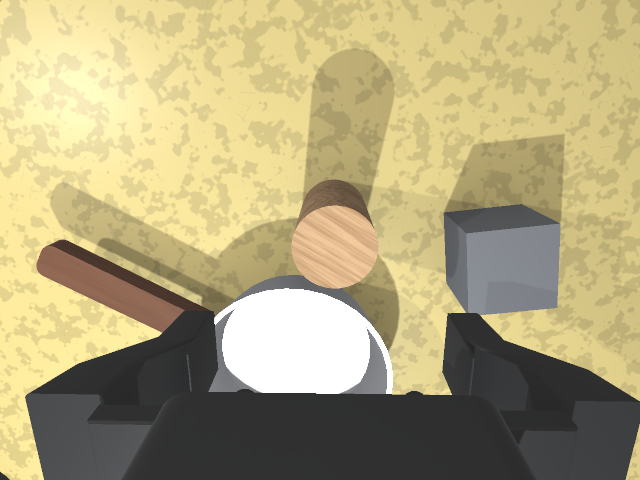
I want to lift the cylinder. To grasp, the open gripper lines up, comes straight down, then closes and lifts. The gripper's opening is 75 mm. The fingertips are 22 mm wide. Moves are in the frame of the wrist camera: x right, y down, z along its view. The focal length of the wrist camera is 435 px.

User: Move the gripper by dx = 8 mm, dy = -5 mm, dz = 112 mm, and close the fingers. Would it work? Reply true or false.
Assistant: false

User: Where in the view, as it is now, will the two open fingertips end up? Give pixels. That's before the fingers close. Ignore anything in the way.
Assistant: (275, 287) and (404, 288)

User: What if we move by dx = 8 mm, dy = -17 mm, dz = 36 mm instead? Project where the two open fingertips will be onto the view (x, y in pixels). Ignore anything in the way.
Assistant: (256, 279) and (439, 280)

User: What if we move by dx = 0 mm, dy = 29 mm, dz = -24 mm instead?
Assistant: (194, 466) and (470, 471)

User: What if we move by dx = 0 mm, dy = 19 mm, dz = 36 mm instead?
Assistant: (237, 366) and (419, 368)

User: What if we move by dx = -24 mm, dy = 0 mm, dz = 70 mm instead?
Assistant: (201, 307) and (353, 308)

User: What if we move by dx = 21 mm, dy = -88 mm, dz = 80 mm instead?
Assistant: (294, 133) and (441, 133)

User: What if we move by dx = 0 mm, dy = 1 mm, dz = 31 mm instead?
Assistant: (234, 325) and (422, 326)

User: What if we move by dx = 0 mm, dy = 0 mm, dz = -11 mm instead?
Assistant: (207, 348) and (455, 351)
